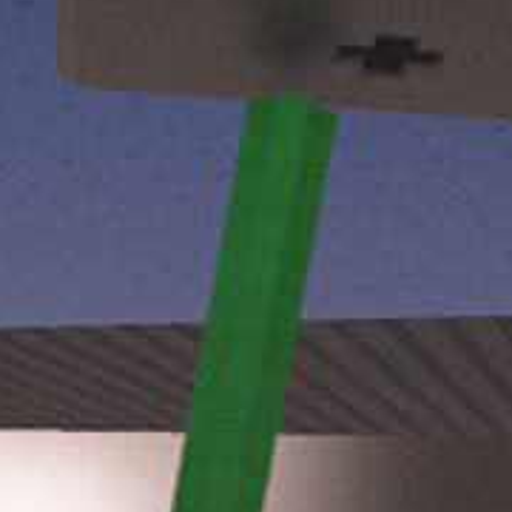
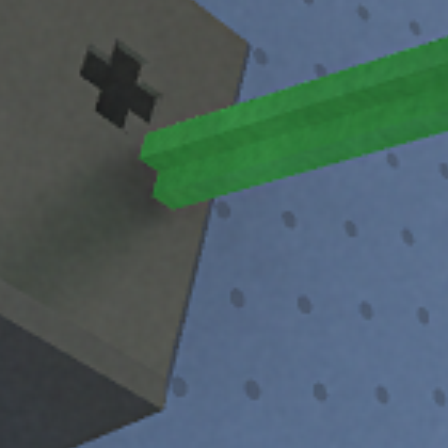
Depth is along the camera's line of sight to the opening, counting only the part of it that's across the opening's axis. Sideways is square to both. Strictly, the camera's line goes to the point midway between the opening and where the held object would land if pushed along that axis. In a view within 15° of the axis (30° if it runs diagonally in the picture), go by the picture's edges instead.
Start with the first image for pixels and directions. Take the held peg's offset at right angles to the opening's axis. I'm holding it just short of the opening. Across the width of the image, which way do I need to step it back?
To the right.

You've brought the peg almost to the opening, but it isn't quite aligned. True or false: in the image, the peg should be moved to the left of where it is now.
False

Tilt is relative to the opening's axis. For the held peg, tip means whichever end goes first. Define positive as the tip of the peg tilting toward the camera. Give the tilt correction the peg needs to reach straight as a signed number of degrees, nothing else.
-4

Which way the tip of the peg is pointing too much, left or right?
It points too much to the right.

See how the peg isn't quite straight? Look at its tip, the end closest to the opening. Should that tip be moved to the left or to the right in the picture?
Left

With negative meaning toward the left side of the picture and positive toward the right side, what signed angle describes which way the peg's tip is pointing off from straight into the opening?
+7°

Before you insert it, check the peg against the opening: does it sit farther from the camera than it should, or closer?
Farther

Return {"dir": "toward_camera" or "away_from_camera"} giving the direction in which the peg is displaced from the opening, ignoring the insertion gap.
{"dir": "away_from_camera"}

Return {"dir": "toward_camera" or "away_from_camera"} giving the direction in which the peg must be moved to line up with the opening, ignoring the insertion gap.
{"dir": "toward_camera"}
